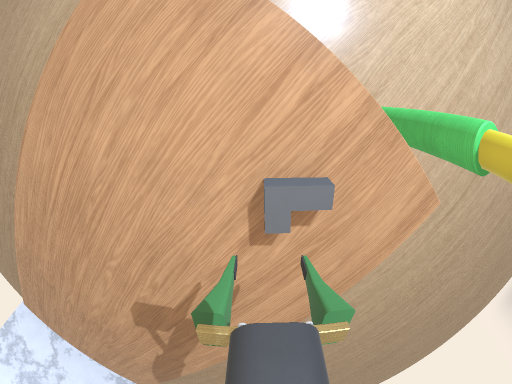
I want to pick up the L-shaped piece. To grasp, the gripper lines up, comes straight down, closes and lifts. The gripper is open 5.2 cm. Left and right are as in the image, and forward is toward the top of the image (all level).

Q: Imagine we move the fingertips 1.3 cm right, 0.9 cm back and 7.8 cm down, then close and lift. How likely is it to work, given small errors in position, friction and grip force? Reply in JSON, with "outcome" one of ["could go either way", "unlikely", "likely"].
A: {"outcome": "likely"}

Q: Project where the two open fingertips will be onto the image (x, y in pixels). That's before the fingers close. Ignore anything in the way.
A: (254, 222) and (300, 222)

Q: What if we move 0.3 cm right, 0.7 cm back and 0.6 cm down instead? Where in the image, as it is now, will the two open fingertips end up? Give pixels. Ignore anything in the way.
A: (242, 261) and (302, 261)

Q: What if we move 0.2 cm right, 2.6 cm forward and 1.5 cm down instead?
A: (239, 222) and (302, 223)

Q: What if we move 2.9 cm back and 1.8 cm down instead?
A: (240, 270) and (294, 270)

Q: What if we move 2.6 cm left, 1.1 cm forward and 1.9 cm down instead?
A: (209, 234) and (269, 235)
